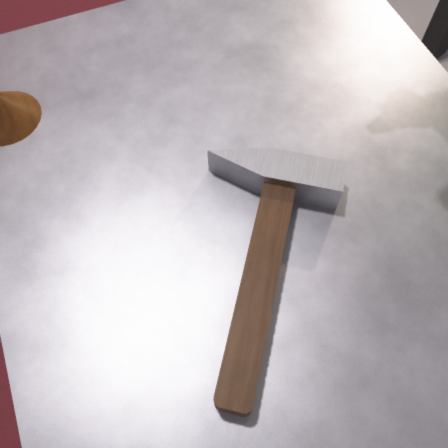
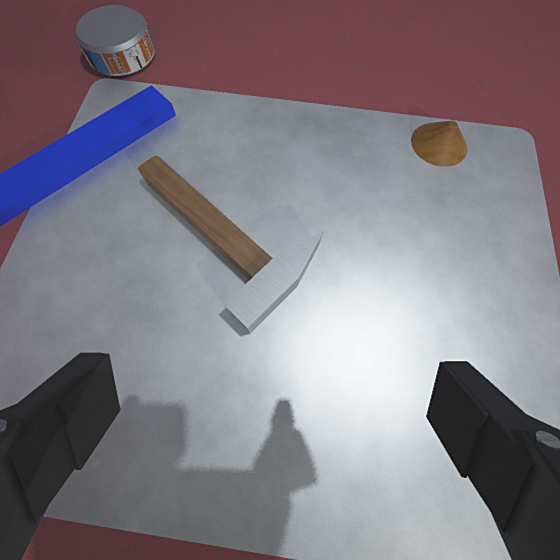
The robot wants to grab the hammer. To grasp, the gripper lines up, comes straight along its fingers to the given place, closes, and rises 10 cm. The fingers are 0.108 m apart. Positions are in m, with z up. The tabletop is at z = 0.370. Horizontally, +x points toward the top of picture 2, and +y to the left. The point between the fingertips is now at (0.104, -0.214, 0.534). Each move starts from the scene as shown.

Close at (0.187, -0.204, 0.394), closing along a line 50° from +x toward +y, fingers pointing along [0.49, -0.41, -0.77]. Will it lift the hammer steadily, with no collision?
Yes

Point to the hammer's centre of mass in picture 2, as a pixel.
(266, 278)

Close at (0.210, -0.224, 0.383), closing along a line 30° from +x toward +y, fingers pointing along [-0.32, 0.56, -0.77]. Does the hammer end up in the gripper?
Yes.

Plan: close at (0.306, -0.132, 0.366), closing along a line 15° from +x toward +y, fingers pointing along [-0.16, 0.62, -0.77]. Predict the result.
A finger hits the hammer on the way in.

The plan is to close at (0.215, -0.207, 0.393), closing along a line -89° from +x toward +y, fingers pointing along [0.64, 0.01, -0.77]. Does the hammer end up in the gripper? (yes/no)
no

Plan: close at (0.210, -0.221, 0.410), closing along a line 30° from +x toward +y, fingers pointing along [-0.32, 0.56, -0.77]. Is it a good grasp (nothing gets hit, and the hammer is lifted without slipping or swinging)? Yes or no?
No

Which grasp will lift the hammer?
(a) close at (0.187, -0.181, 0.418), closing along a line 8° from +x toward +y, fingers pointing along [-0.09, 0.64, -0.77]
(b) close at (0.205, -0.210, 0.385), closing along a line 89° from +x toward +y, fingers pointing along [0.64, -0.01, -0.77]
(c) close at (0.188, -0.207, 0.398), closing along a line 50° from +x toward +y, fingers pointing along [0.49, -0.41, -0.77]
(c)

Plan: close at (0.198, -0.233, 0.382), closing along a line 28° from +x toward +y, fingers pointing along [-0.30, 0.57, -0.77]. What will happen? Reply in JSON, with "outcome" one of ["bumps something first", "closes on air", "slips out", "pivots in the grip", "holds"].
{"outcome": "holds"}
